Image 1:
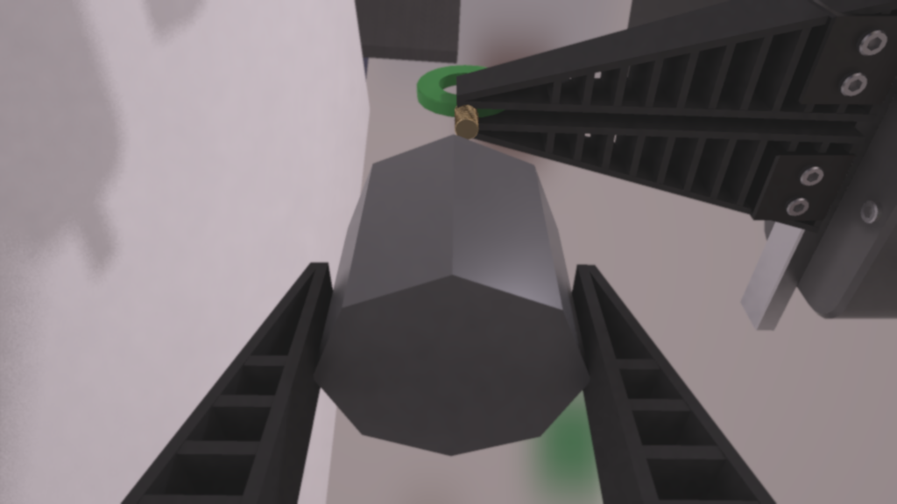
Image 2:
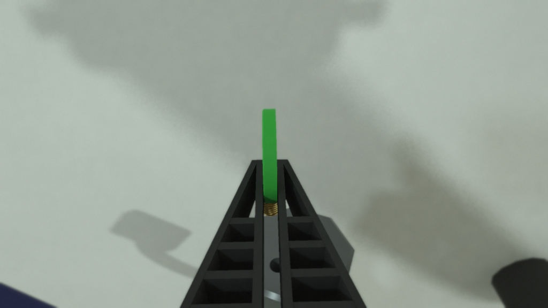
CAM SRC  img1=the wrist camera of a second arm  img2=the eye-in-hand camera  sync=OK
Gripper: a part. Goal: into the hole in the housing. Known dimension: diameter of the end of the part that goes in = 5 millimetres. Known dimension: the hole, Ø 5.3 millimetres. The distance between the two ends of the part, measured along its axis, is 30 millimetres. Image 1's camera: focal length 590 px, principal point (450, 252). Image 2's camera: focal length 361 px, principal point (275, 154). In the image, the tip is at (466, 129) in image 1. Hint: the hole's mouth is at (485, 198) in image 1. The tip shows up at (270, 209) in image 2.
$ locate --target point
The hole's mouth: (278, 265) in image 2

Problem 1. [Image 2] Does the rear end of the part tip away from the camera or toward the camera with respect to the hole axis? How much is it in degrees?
0°
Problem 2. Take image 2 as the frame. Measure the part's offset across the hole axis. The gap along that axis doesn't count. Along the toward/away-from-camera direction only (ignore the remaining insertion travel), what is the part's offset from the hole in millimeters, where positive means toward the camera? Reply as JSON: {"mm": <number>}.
{"mm": -3.0}
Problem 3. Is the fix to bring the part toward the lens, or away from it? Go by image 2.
Toward the lens, 3.0 mm.
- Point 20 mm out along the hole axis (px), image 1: (481, 143)
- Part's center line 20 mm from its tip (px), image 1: (465, 88)
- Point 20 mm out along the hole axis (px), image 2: (278, 223)
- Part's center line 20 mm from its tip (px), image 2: (269, 153)
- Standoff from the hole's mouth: 21.9 mm
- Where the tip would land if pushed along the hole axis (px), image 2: (271, 256)
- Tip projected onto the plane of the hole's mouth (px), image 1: (468, 189)
